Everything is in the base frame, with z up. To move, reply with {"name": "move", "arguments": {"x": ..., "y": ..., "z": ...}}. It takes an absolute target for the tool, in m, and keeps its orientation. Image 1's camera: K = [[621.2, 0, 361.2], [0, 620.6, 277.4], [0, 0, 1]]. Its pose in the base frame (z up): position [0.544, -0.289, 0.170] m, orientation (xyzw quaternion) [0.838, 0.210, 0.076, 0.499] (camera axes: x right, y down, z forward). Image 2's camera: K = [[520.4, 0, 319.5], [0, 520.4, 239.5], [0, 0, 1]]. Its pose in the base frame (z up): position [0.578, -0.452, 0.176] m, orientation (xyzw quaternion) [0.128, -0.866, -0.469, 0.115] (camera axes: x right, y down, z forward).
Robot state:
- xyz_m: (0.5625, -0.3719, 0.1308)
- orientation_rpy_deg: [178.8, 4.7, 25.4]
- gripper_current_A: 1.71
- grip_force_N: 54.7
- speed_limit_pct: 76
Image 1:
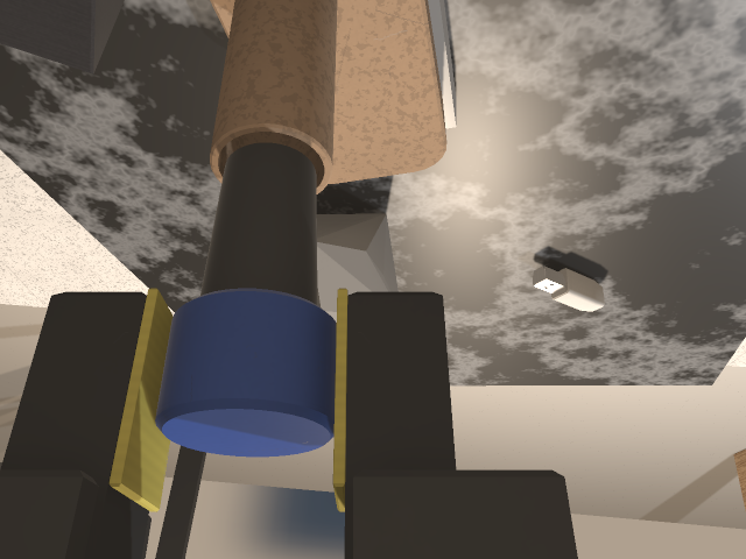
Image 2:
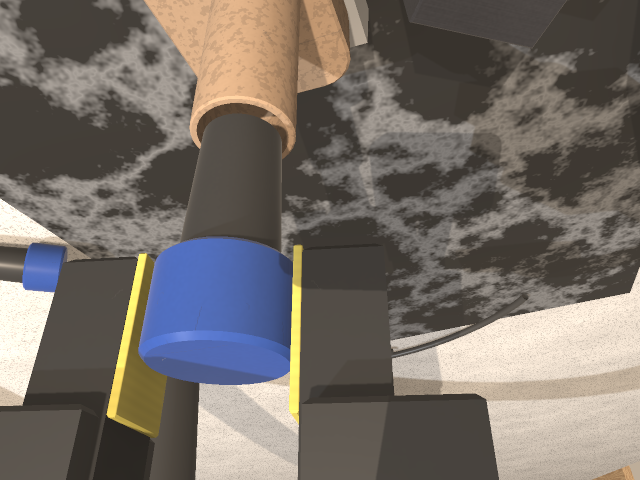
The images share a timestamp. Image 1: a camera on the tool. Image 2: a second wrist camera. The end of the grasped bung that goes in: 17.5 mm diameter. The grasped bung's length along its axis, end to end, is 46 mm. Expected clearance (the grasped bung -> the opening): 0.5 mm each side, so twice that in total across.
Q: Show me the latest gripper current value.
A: 1.71 A
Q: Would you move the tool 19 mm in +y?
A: {"name": "move", "arguments": {"x": 0.5625, "y": -0.3529, "z": 0.1308}}
